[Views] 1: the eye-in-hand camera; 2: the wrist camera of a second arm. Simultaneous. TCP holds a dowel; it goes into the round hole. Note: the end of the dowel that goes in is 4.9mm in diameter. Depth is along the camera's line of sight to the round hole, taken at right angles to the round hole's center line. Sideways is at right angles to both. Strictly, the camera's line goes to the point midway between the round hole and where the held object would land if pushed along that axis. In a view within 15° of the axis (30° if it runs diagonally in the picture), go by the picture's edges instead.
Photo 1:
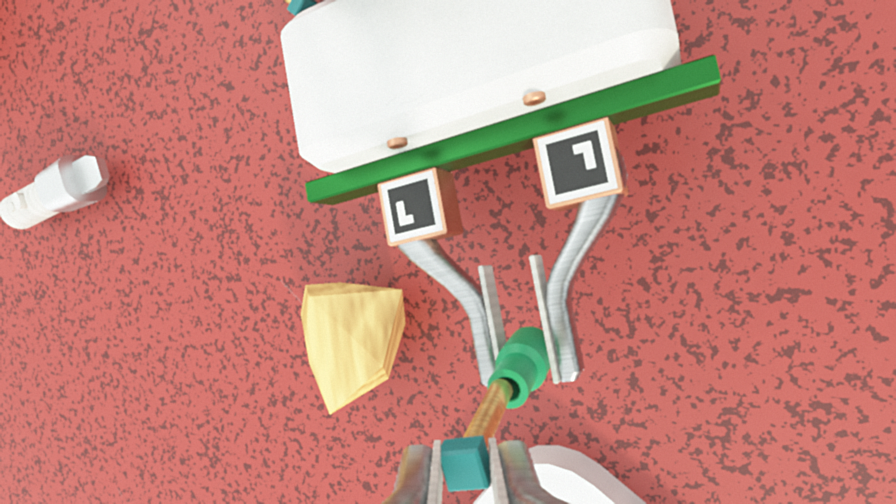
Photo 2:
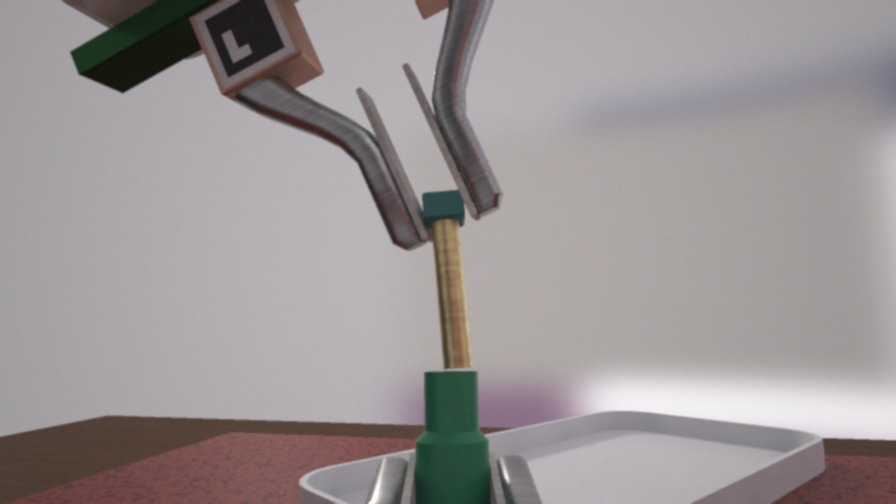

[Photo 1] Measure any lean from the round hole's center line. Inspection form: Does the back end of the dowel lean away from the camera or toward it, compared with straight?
The back end leans 3° toward the camera.
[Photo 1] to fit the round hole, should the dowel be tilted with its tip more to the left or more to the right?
right
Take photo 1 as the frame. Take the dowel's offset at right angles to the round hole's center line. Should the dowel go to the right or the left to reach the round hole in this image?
The right
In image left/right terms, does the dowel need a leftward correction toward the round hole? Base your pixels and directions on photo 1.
No
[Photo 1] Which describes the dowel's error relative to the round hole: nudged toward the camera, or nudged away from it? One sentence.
It's nudged away from the camera.
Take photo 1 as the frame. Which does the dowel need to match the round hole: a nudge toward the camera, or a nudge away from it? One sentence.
It needs a nudge toward the camera.
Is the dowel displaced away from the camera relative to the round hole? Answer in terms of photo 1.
Yes
